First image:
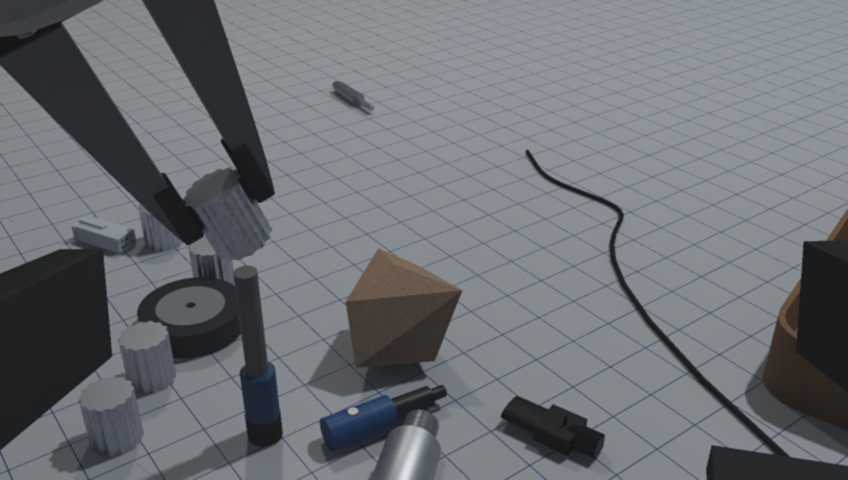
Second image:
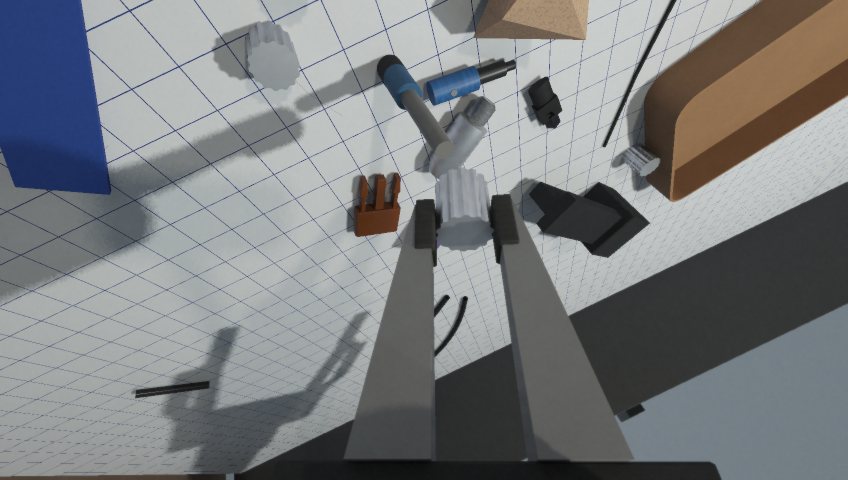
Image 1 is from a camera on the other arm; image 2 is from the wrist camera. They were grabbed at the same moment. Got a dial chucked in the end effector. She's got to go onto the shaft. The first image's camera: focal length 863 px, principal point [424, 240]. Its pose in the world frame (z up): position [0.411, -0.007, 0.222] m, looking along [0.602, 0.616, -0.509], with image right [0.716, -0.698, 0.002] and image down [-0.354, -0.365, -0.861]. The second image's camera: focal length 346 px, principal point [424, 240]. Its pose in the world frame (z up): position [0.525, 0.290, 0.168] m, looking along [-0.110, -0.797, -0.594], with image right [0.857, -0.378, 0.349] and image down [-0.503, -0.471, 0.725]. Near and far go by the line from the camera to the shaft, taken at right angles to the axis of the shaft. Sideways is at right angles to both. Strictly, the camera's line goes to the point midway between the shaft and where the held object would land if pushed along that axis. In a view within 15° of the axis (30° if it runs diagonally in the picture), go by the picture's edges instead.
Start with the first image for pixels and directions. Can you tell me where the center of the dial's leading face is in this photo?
[244, 240]

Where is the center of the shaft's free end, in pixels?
[245, 271]

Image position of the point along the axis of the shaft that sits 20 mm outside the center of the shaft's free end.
[238, 217]

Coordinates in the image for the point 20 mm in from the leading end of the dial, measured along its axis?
[214, 191]

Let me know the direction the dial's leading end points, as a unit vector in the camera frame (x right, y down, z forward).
[0.32, 0.73, 0.61]

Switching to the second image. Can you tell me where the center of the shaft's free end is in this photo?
[444, 150]

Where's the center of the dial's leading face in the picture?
[461, 187]

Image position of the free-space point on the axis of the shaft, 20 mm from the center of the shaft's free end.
[467, 184]

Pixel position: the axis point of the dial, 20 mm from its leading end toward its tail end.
[464, 231]

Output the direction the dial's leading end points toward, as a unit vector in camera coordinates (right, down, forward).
[0.01, -0.79, 0.61]

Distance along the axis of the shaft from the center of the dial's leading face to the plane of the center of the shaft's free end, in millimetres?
14.9 mm

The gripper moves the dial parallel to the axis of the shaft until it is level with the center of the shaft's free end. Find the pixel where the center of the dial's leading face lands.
[444, 162]

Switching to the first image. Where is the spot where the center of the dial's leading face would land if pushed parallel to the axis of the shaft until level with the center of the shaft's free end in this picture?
[249, 280]

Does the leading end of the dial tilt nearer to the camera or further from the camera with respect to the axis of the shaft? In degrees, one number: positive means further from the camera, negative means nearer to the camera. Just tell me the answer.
4

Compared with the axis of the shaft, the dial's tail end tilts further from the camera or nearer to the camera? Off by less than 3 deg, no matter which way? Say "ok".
nearer

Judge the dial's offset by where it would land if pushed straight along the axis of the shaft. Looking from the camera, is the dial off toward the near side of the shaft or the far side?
Near side

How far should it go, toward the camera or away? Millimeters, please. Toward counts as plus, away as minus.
-5.7 mm

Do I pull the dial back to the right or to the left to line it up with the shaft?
left

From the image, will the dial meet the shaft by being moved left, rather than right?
Yes

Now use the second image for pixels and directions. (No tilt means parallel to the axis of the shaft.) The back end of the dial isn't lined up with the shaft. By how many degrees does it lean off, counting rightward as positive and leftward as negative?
-19°

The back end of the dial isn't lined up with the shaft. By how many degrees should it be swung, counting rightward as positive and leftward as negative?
+19°
